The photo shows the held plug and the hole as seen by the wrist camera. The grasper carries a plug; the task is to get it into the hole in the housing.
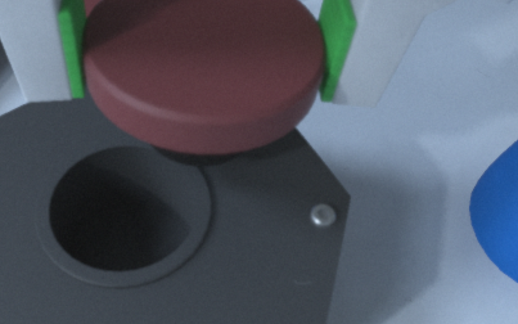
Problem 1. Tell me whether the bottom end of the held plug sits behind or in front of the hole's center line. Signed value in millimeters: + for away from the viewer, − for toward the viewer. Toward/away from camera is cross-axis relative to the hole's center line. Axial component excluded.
14.3
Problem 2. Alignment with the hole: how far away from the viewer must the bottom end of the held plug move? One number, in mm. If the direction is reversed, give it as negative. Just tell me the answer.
-14.3
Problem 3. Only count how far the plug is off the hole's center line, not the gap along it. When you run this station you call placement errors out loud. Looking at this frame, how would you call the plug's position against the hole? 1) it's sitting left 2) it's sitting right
2
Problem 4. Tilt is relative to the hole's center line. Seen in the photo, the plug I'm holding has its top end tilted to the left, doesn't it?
No
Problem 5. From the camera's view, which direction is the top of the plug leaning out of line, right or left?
Right
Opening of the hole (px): (122, 204)
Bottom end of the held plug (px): (199, 121)
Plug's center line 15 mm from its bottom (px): (202, 74)
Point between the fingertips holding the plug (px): (202, 69)
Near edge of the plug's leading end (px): (204, 166)
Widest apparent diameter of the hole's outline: 149 px
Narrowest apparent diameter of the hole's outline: 124 px
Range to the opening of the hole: 13.6 cm
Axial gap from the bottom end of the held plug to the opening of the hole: 9.6 mm
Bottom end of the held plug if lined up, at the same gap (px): (117, 180)
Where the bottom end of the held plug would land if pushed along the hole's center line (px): (198, 147)
